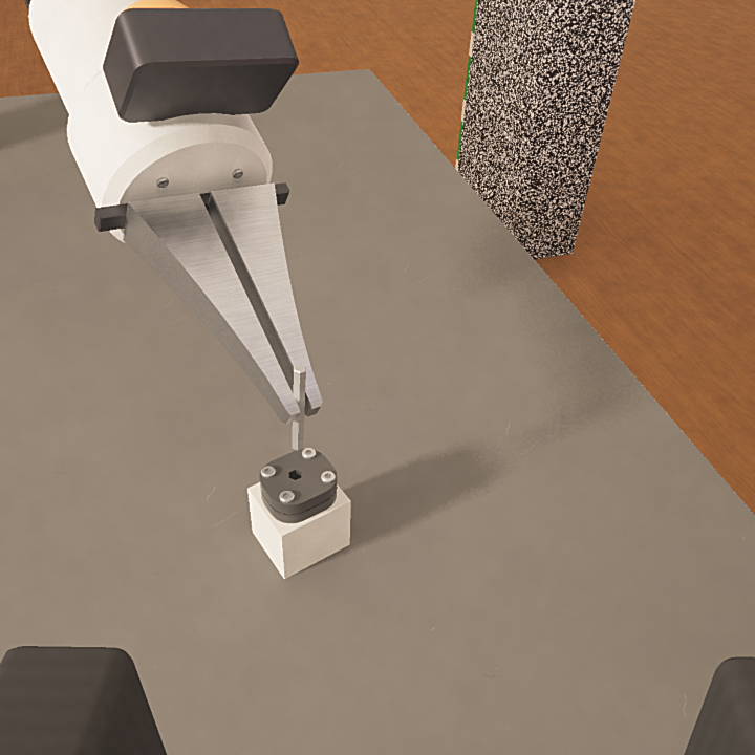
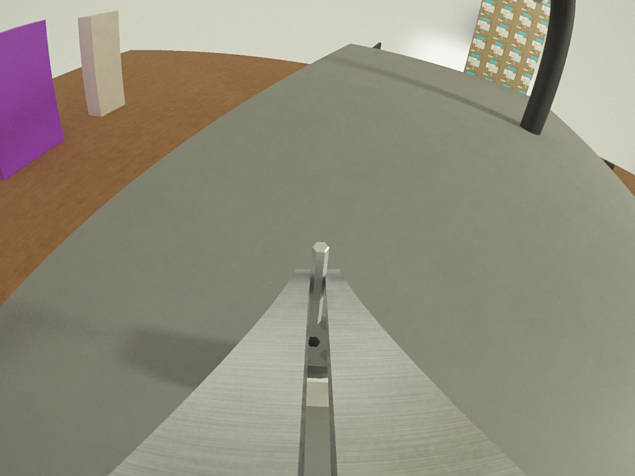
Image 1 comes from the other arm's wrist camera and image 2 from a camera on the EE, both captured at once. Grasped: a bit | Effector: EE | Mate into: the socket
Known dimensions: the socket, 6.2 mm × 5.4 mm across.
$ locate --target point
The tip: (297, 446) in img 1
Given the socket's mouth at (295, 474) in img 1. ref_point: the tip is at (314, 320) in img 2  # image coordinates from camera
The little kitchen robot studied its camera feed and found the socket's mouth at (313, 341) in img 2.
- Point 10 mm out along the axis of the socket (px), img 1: (294, 459)
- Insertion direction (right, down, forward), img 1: [-0.05, 0.74, 0.67]
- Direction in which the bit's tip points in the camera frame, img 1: [-0.09, 0.77, 0.63]
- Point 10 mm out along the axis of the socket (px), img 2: (316, 329)
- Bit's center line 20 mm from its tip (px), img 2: (317, 289)
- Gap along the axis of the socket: 16.9 mm
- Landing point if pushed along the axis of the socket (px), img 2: (309, 341)
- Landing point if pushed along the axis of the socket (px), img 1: (298, 473)
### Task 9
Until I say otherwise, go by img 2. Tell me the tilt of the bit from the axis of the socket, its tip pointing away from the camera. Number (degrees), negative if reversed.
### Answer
2
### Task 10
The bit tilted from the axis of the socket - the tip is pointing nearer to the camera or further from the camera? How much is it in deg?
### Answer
2° further
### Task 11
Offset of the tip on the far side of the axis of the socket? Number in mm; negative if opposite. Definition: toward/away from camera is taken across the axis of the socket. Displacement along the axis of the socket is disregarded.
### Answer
-0.4
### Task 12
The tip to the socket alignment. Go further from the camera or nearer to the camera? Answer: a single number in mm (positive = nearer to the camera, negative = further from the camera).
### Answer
-0.4
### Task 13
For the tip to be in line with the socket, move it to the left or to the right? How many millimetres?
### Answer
1.7 mm right
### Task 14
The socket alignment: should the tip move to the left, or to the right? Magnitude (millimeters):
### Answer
1.7 mm right
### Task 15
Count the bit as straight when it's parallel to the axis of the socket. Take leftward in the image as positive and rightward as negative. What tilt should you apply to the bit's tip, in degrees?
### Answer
4°
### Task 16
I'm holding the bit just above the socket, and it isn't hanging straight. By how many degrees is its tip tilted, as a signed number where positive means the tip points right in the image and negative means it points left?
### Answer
4°
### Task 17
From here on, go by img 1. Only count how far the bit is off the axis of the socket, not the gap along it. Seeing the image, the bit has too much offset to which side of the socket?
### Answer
The right
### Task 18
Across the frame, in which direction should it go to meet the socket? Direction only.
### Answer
left
